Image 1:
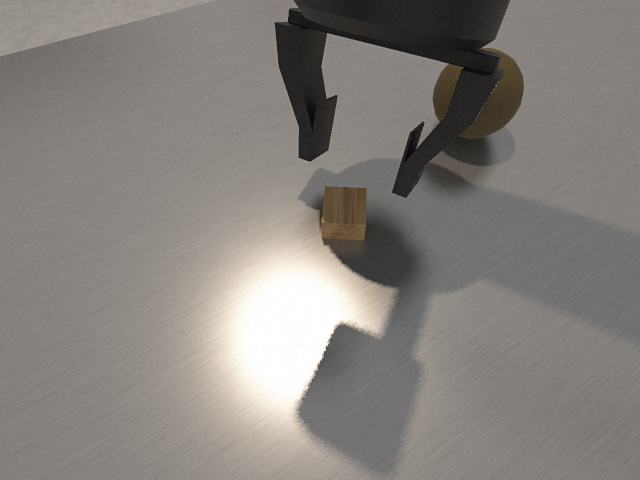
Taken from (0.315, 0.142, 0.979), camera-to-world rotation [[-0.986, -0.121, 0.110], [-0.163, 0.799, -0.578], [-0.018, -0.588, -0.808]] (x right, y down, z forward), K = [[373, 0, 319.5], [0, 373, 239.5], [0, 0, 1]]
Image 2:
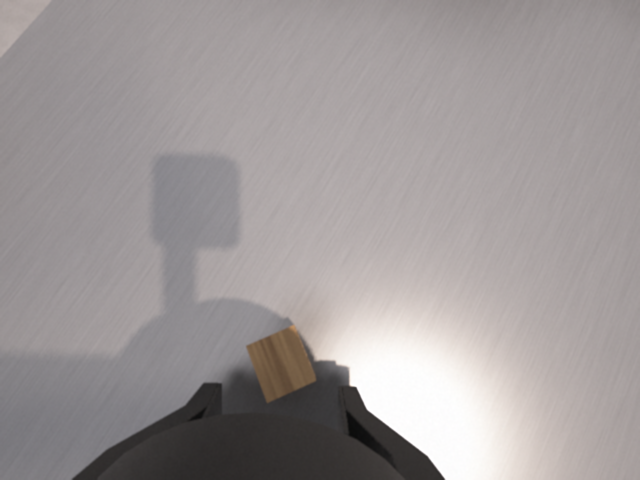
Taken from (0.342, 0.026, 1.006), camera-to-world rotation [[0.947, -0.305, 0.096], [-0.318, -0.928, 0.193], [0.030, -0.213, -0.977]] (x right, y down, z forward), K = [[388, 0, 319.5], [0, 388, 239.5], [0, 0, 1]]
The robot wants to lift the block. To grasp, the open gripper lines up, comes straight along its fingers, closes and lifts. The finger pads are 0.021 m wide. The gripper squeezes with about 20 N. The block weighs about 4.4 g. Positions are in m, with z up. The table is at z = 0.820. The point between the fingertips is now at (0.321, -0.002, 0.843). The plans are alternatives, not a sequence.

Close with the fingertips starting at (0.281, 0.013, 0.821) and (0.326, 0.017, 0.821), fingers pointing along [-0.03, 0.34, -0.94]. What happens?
A finger hits the block on the way in.

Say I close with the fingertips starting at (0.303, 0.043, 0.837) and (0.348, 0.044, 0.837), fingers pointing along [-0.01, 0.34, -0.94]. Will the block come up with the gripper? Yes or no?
No

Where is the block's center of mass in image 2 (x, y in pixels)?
(281, 361)
